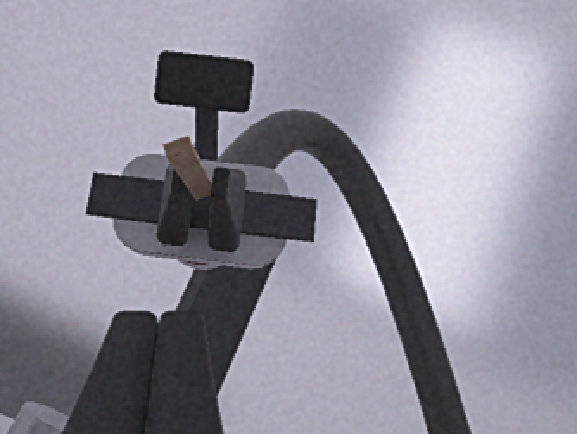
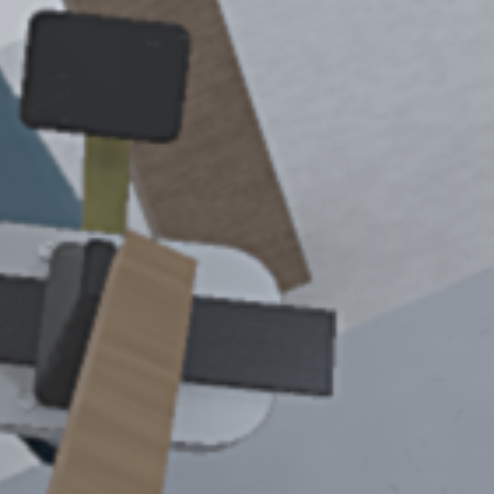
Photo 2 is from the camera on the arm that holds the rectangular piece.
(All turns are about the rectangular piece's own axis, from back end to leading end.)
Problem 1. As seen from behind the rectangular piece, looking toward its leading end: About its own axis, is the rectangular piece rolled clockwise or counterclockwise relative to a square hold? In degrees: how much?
25.3° clockwise
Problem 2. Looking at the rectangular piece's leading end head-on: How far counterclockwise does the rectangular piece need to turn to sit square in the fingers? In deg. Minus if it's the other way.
-25.3
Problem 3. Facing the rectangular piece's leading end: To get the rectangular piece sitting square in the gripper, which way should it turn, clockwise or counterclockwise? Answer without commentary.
Clockwise
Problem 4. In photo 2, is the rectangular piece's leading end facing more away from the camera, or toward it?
Away
